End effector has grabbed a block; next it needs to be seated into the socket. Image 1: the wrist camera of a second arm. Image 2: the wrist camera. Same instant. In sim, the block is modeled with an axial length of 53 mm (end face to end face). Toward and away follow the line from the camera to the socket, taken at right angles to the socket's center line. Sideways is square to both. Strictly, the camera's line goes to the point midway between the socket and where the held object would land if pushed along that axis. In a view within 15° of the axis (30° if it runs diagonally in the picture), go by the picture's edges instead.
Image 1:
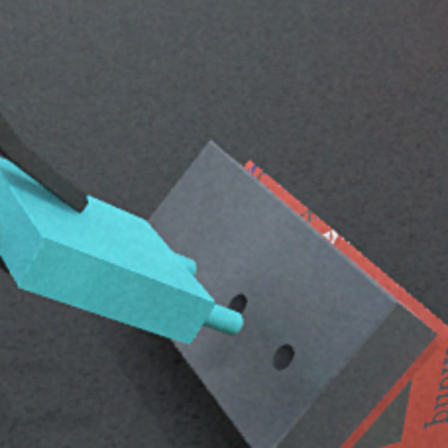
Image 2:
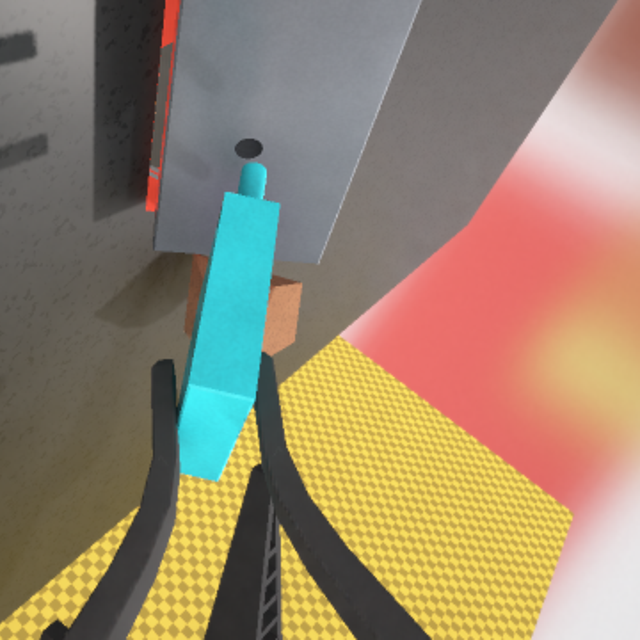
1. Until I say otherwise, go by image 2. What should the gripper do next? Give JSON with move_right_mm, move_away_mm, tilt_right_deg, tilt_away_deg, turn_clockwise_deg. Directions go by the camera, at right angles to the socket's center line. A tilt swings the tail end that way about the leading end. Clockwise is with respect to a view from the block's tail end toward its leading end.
{"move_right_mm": -0.7, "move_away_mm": 6.0, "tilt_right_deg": 9, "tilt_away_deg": -1, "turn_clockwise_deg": -1}
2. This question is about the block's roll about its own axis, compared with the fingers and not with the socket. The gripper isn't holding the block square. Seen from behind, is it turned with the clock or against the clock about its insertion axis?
It's turned with the clock.
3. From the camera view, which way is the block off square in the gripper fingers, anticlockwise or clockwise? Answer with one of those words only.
clockwise
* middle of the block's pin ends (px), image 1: [212, 297]
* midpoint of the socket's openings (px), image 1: [259, 330]
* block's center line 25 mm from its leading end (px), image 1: [122, 262]
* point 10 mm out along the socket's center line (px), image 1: [230, 311]
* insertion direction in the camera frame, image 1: [0.64, 0.38, 0.67]
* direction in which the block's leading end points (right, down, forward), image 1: [0.70, 0.23, 0.67]
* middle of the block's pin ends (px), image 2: [244, 205]
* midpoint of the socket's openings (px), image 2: [240, 185]
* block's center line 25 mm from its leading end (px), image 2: [227, 301]
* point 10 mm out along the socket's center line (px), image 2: [241, 217]
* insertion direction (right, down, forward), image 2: [0.03, -0.74, 0.67]
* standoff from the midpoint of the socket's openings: 12 mm
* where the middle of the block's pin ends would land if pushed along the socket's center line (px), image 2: [242, 167]
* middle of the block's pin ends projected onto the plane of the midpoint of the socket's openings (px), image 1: [246, 319]
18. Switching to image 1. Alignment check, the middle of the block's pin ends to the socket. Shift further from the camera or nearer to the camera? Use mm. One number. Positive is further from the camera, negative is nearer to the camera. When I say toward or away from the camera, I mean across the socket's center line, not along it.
-6
